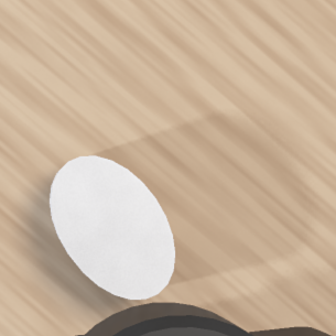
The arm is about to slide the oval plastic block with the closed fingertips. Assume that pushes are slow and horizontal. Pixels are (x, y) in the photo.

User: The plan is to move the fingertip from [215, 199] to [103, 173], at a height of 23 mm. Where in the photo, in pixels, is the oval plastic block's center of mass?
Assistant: [110, 226]

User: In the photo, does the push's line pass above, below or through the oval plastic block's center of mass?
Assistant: Above it

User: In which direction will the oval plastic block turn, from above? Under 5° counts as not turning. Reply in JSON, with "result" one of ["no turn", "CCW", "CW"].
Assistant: {"result": "CCW"}
